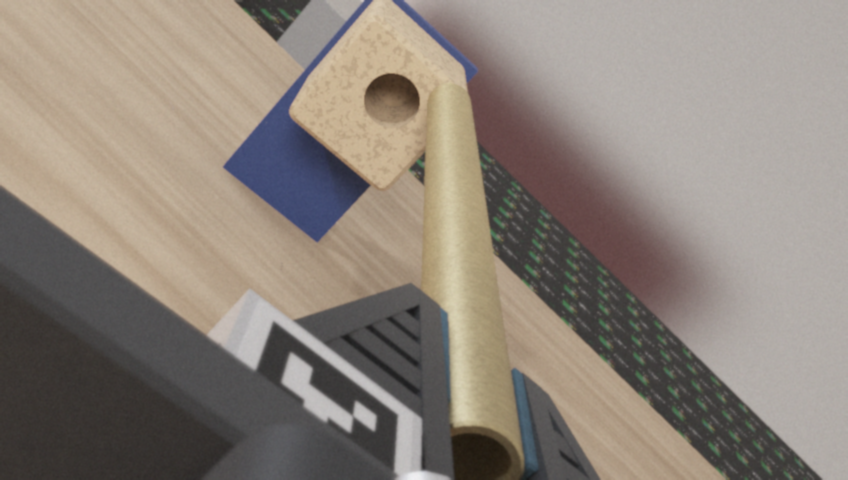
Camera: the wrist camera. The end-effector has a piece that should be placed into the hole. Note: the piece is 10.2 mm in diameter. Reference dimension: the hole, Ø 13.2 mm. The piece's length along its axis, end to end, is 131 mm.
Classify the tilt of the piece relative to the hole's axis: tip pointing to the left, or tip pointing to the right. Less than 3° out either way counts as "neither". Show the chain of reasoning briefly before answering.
Tip at (448, 104)
50 mm back along its center line: (453, 176)
If it were straight, that would be at (453, 176)
The difference has a component of 0.0 px to the left
At about 5.57 px/mm, that's 0.0 / 5.57 = 0.0 mm
Its back end leans asin(0.0 / 50) = 0° that way
Answer: neither
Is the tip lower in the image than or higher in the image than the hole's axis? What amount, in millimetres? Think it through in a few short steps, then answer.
Tip at (448, 104), hole at (391, 101)
Gap along the axis ≈ 0.8 mm
Pushed straight in, it lands at (448, 103)
Its miss has a component of 2.5 px toward the bottom of the picture
Scale that way ≈ 4.19 px/mm
Offset = 2.5 / 4.19 = 0.6 mm
Answer: lower, 0.6 mm
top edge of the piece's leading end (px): (449, 83)
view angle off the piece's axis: 15°
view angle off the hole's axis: 15°
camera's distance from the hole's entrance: 20.3 cm
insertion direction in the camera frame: [0.01, -0.40, 0.92]
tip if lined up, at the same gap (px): (391, 101)
